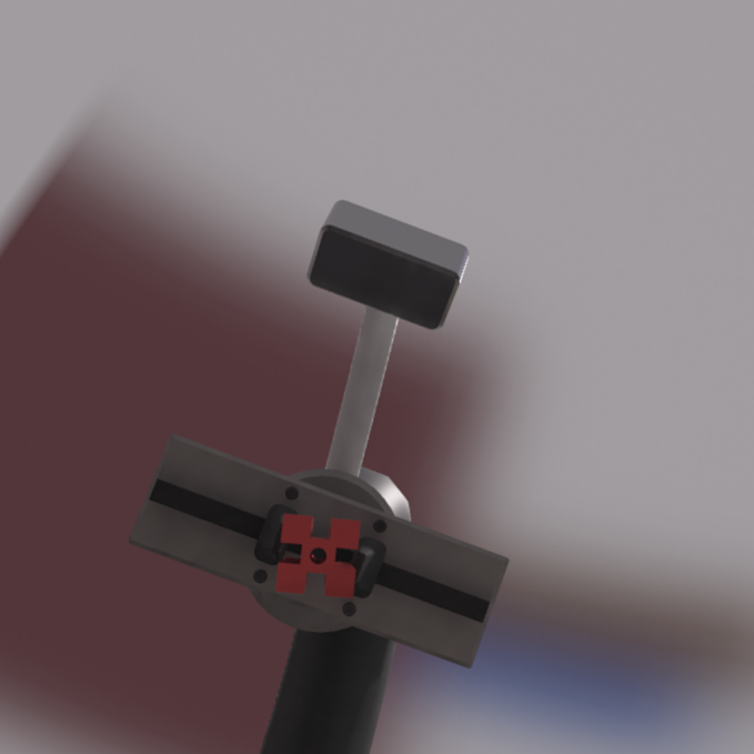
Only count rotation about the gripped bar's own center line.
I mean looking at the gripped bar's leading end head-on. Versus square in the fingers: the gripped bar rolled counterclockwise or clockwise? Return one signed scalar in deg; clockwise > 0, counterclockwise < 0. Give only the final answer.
-15
